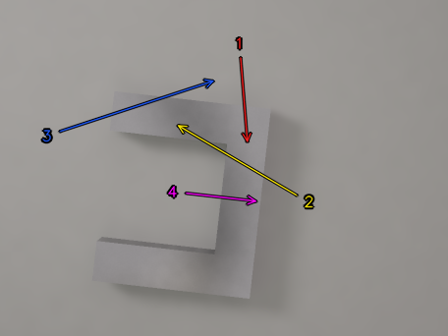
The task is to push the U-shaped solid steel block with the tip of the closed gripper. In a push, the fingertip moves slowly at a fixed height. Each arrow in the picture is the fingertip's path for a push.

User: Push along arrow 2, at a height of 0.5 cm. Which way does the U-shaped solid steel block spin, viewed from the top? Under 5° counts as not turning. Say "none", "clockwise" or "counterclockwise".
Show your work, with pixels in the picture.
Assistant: The push goes from (296, 195) to (178, 125).
In the picture, it goes mostly left.
The center of mass is at (197, 195).
The push's line passes above the center of mass.
Pushing left, above the center of mass, turns it counterclockwise.
Answer: counterclockwise
